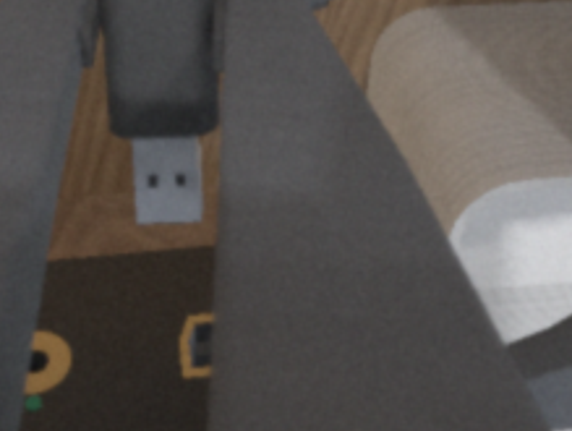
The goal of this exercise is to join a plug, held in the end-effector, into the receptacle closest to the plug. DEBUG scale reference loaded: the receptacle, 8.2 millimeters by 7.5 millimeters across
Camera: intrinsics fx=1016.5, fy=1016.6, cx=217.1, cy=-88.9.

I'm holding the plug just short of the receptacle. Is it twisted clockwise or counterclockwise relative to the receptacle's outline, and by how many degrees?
Clockwise, 9 degrees.

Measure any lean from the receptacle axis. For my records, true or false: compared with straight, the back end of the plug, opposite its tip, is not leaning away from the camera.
False

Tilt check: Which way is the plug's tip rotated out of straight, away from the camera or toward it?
The tip is rotated 21° toward the camera.

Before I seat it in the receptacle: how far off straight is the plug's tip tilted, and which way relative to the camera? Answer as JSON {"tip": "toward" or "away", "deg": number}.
{"tip": "toward", "deg": 21}

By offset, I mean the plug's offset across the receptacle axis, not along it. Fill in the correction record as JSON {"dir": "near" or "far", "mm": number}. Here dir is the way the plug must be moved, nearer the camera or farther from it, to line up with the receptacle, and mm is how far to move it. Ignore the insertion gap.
{"dir": "near", "mm": 1}

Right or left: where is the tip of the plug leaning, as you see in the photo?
right

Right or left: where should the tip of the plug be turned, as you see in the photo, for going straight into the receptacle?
left

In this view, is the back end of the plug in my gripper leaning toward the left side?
Yes

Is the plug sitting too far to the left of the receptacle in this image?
Yes

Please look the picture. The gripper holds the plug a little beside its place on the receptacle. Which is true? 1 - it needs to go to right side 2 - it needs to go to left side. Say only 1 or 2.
1

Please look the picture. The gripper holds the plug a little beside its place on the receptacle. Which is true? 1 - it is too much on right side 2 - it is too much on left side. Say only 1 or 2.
2
